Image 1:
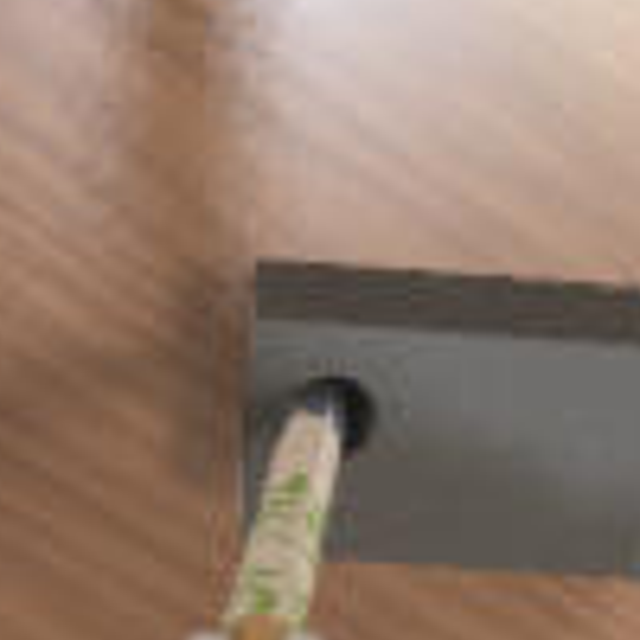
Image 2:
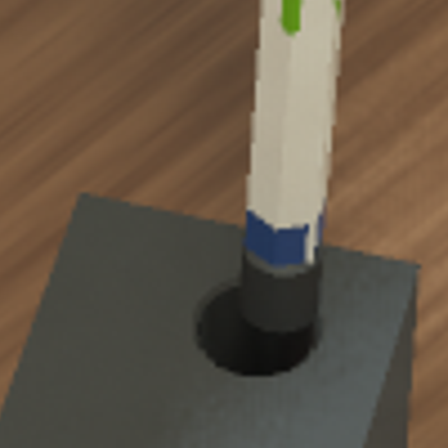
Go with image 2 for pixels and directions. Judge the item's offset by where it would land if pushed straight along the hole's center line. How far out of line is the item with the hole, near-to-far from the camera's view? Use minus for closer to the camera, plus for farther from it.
+1.9 mm

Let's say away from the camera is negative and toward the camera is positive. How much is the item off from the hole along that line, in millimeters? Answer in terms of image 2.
-1.9 mm

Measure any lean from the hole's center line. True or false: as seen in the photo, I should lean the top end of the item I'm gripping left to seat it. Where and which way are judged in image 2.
True

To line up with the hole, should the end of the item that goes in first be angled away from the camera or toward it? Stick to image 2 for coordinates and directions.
away

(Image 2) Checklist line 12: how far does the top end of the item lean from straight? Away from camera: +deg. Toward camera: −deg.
6°

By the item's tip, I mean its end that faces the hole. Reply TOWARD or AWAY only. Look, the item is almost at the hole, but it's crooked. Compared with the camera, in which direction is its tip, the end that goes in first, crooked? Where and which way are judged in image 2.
TOWARD

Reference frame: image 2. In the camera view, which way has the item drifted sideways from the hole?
To the right

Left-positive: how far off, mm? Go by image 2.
-2.2 mm
